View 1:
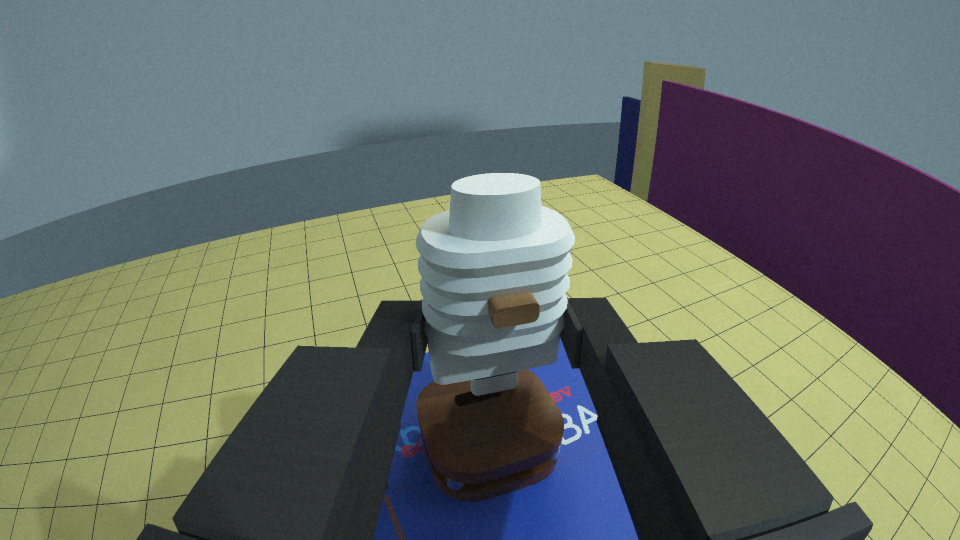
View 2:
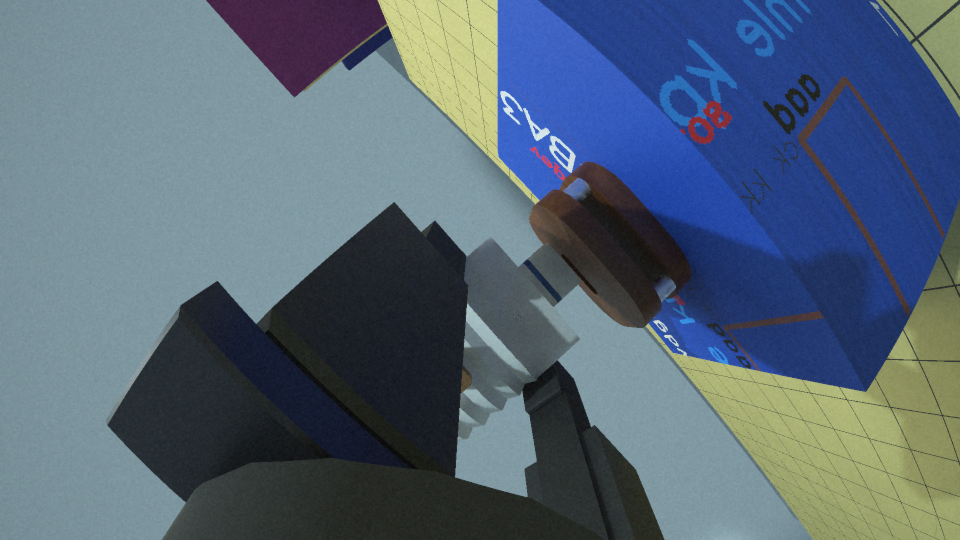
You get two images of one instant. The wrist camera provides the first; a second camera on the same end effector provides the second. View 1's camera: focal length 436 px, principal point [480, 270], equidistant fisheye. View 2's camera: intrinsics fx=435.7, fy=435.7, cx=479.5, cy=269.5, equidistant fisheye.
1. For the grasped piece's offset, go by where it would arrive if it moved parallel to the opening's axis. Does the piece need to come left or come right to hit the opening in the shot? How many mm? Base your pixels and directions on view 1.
Left, 5.0 mm
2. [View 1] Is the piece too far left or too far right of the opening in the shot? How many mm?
Right, 5.0 mm
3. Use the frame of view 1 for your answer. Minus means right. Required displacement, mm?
5.0 mm
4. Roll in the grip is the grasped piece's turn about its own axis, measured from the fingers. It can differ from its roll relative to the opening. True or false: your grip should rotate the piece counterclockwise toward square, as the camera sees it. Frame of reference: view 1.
False
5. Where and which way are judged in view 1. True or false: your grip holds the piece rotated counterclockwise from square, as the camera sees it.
True
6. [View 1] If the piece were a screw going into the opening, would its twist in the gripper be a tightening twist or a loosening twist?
It would be a loosening twist of 14 degrees.
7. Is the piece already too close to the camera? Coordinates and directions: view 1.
No
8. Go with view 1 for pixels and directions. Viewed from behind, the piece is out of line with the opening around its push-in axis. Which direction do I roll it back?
Counterclockwise
